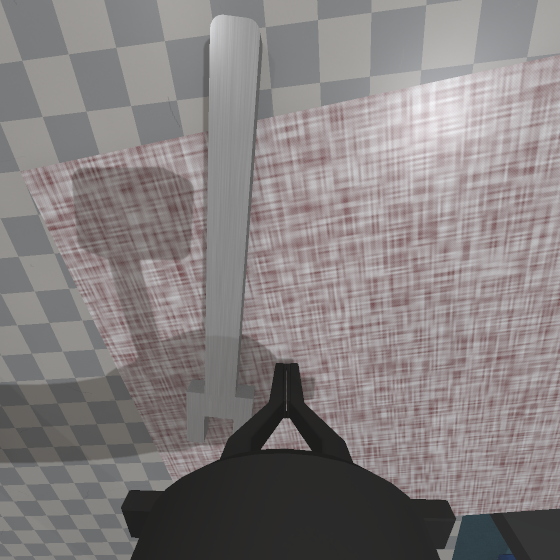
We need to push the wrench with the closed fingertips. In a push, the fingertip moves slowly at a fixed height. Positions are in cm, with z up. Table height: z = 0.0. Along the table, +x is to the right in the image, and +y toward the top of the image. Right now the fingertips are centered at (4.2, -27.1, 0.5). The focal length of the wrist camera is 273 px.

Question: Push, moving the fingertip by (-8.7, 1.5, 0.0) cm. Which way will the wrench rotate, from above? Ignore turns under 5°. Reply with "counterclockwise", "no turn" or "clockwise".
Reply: clockwise
